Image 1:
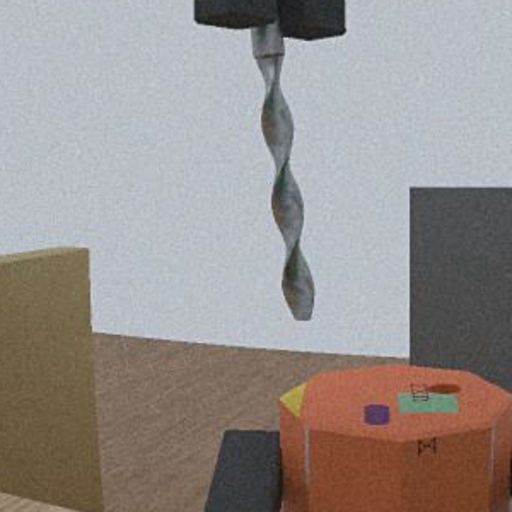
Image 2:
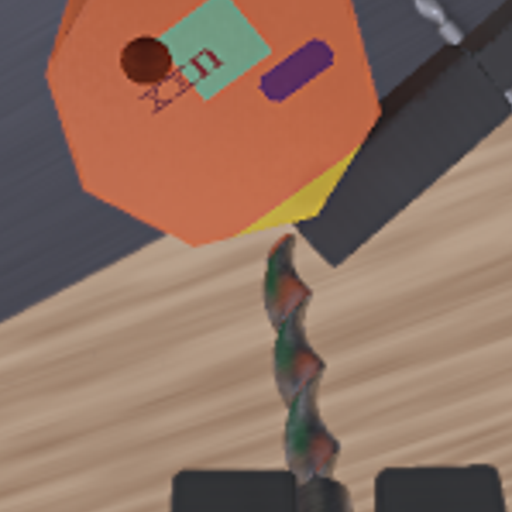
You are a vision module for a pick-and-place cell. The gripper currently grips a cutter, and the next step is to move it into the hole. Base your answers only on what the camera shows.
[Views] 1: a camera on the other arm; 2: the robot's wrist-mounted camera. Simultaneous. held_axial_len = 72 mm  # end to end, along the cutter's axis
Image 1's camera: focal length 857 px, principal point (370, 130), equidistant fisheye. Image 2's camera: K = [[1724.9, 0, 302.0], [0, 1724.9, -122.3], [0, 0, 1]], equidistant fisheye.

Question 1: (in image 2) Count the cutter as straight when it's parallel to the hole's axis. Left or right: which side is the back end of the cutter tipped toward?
Right
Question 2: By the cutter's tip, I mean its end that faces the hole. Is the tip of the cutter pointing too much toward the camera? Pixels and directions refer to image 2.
Yes
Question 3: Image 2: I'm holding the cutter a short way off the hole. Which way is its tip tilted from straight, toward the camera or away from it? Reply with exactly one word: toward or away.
toward
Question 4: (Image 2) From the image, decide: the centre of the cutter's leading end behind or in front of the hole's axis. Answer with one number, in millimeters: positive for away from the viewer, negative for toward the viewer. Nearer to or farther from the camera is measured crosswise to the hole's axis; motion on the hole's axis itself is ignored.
16.6
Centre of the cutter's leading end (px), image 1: (302, 318)
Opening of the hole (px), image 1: (444, 388)
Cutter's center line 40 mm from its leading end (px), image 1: (269, 56)
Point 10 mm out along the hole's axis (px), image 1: (445, 326)
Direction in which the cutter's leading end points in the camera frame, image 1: [0.12, 0.99, -0.03]
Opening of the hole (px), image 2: (146, 61)
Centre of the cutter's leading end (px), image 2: (281, 251)
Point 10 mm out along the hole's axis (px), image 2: (142, 92)
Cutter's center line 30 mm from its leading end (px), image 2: (309, 428)
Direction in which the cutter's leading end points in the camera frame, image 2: [-0.09, -0.32, 0.94]
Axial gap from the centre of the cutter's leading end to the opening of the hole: 11.4 mm
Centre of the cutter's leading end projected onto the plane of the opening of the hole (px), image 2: (277, 208)
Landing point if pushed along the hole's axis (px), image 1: (303, 389)
